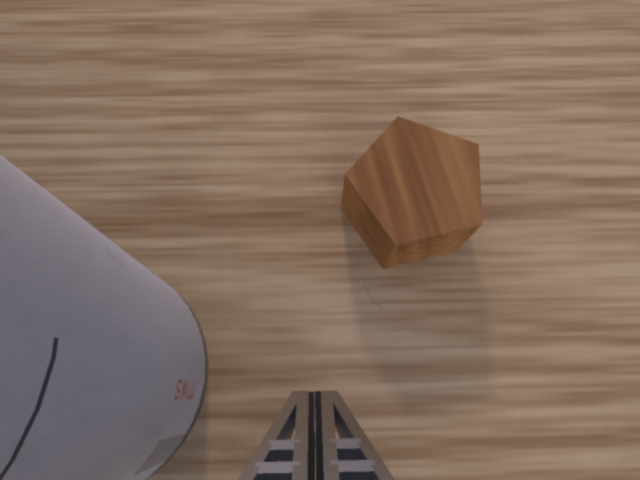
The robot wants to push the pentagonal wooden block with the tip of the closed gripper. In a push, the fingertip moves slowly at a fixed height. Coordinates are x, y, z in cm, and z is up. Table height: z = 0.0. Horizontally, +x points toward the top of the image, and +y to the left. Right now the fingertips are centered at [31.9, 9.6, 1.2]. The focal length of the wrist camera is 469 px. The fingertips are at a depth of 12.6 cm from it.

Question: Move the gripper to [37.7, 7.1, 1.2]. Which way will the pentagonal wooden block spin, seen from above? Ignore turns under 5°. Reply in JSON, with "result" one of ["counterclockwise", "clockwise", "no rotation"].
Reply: {"result": "no rotation"}
